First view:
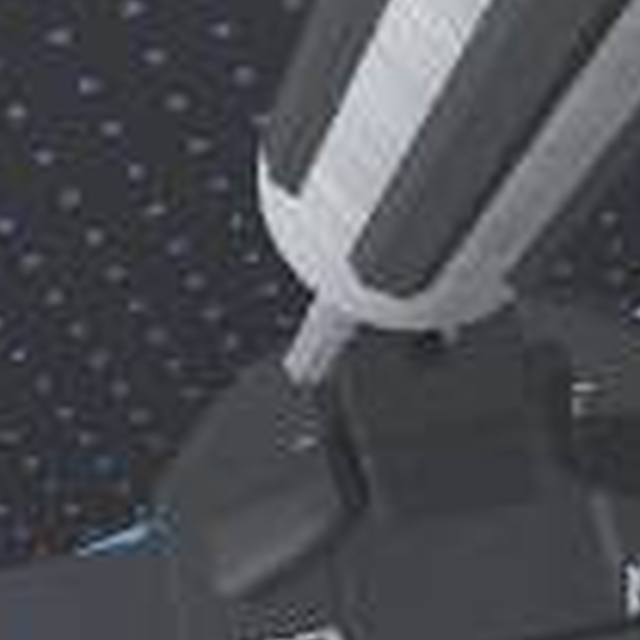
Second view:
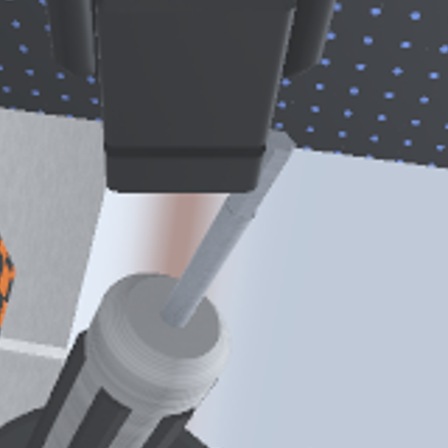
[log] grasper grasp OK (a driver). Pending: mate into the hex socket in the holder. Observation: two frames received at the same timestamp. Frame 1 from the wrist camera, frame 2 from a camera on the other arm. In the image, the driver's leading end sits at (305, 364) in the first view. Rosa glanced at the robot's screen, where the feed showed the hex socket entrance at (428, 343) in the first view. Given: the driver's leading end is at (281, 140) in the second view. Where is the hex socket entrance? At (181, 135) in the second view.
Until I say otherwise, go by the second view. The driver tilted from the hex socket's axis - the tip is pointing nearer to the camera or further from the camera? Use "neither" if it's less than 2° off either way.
further
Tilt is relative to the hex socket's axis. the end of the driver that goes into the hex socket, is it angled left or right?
right
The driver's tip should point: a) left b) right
a
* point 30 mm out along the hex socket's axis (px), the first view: (387, 153)
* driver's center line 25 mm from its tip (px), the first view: (373, 249)
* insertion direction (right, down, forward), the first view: [0.00, 0.34, 0.94]
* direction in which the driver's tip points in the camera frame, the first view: [-0.35, 0.24, 0.90]
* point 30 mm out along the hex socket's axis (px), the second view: (170, 285)
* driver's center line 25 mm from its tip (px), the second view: (191, 287)
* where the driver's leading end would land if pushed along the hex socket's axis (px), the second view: (282, 135)
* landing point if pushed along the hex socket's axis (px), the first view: (306, 368)
